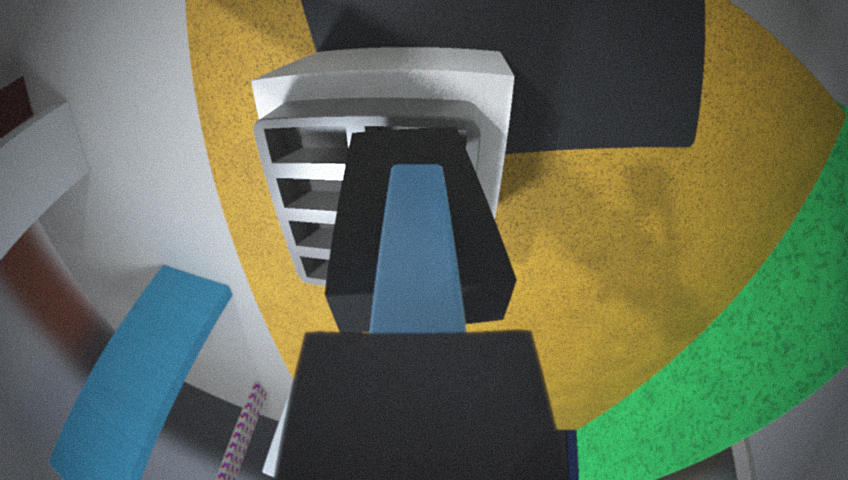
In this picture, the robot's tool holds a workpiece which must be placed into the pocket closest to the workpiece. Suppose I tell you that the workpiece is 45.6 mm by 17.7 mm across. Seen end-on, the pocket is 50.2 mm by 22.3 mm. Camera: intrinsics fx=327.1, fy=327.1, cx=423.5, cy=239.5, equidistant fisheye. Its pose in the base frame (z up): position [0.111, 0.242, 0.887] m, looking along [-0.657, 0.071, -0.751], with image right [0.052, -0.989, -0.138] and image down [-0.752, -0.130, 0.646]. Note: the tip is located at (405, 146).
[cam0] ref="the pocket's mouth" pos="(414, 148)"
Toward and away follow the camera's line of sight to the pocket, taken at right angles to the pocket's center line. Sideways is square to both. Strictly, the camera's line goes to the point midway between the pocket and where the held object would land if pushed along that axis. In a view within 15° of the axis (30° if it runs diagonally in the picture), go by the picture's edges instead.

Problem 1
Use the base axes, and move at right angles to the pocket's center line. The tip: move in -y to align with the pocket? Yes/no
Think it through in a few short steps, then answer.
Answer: Move right ≈ 4.6 mm, along [-0.33, -0.95, 0.00]
Move away from the camera ≈ 5.9 mm, along [-0.95, 0.33, 0.00]
y: 4.6 × -0.95 + 5.9 × 0.33 = -2.4 mm
Final answer: Yes
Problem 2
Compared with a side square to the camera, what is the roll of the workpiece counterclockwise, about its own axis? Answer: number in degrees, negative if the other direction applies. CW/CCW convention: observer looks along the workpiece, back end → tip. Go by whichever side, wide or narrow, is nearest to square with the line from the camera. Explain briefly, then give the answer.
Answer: Across its tip, its midline runs from (354, 149) to (455, 144)
Square to the camera, that would run from (354, 152) to (455, 141)
So it's rolled about 3° clockwise
Final answer: -3
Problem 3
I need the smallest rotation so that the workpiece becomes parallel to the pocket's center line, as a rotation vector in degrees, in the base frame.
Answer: [-14, 3, 0]
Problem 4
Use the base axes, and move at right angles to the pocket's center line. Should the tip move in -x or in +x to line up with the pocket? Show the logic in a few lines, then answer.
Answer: Move right ≈ 4.6 mm, along [-0.33, -0.95, 0.00]
Move away from the camera ≈ 5.9 mm, along [-0.95, 0.33, 0.00]
x: 4.6 × -0.33 + 5.9 × -0.95 = -7.1 mm
Final answer: -x
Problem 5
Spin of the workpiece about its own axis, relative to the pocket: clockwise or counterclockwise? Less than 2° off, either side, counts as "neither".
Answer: neither
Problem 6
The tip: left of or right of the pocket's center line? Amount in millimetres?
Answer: 4.6 mm left
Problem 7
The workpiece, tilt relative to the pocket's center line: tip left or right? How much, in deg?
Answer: 14° left
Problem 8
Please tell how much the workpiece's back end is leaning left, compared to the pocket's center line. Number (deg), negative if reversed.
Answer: -14
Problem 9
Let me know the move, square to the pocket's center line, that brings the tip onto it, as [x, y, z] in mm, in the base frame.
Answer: [-7.1, -2.4, 0.0]
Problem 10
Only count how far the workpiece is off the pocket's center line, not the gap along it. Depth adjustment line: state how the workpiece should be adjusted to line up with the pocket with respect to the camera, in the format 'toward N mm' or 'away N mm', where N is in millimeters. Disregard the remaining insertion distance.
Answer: away 5.9 mm
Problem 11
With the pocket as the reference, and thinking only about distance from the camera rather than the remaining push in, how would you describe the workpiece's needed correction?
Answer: Further from the camera
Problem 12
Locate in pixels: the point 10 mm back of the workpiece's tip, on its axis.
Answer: (406, 157)
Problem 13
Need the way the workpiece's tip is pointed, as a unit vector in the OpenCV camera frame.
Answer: [-0.09, -0.69, 0.72]
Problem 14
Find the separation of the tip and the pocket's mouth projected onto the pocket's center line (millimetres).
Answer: 14.3
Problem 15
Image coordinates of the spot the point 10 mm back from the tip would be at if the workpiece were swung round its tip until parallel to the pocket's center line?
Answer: (400, 156)
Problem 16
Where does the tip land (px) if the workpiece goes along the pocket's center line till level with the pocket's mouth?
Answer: (410, 134)
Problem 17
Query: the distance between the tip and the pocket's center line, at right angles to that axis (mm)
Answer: 7.5
